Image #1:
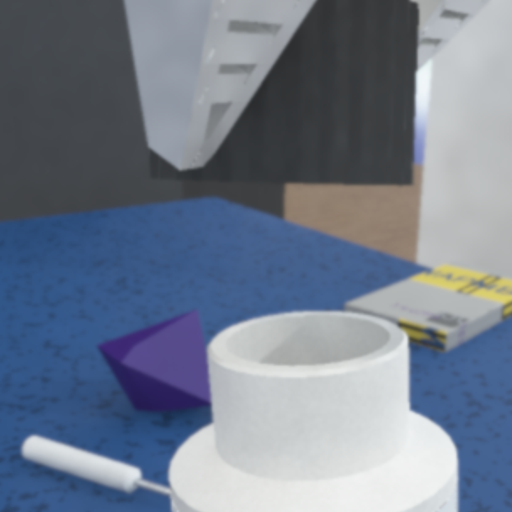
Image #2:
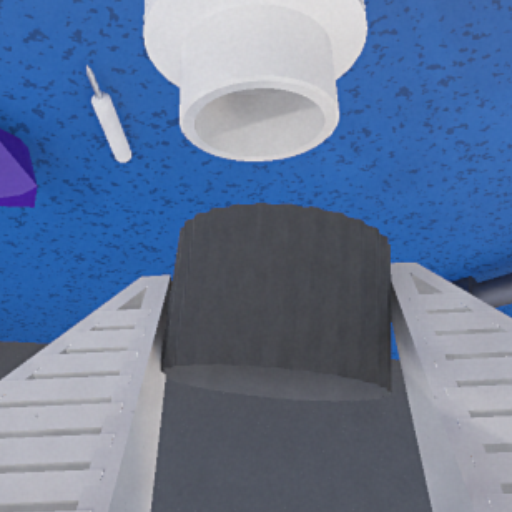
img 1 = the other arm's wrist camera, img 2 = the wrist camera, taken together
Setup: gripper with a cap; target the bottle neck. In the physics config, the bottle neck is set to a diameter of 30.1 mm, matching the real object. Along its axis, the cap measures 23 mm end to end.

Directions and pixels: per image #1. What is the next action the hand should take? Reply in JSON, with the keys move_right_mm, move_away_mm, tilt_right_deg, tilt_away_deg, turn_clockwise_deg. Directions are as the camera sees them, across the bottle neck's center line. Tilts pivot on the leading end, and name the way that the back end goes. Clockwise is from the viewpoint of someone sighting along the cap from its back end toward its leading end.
{"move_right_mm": 2.4, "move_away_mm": 2.4, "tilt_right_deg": -4, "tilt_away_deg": -6, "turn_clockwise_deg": 0}

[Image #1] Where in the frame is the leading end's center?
(282, 181)

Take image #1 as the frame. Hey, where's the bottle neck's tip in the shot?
(308, 337)

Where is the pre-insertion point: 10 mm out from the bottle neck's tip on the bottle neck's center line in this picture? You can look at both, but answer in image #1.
(305, 273)

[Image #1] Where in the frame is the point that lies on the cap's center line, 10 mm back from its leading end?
(283, 108)

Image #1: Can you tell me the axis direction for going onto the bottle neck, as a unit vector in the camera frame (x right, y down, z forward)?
[0.03, 0.96, 0.28]

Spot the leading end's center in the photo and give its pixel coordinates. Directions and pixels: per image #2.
(284, 245)

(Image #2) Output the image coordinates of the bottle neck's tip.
(259, 125)

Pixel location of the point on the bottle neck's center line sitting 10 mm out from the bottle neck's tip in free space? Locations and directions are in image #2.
(261, 172)

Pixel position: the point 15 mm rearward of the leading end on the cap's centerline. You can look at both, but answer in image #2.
(277, 331)

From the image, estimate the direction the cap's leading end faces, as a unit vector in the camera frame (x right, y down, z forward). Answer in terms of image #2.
[0.09, -0.90, 0.42]

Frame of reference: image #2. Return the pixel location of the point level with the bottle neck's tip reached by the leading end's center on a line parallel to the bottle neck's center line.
(276, 127)

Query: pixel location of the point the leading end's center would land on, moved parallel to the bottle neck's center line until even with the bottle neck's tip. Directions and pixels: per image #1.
(292, 343)
